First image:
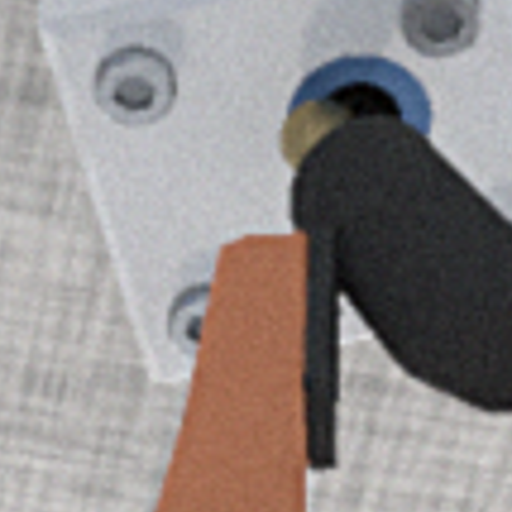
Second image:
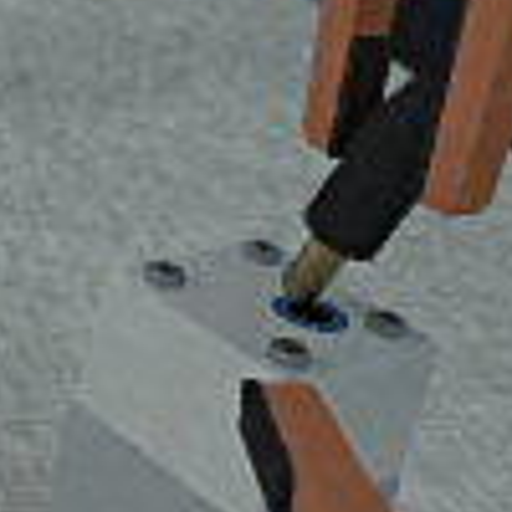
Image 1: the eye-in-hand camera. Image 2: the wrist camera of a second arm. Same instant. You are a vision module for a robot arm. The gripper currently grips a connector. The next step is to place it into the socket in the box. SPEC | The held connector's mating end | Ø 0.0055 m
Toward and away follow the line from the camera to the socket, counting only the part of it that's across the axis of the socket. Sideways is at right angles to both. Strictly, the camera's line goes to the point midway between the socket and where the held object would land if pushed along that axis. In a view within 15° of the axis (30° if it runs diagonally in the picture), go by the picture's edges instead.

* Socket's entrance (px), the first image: [359, 118]
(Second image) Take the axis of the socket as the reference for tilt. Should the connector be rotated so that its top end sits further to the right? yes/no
no
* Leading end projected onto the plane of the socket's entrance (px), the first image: [312, 123]
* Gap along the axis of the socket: 1.2 mm
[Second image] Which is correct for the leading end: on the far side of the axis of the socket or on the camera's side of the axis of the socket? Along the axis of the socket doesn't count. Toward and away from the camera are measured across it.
Far side
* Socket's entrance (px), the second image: [310, 312]
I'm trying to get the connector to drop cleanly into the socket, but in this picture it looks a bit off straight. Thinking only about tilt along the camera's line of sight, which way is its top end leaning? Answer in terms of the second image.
Toward the camera
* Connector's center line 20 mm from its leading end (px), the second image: [378, 180]
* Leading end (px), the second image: [295, 292]
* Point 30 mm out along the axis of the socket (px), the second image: [374, 101]
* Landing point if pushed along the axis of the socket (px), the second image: [293, 300]
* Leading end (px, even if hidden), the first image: [313, 132]
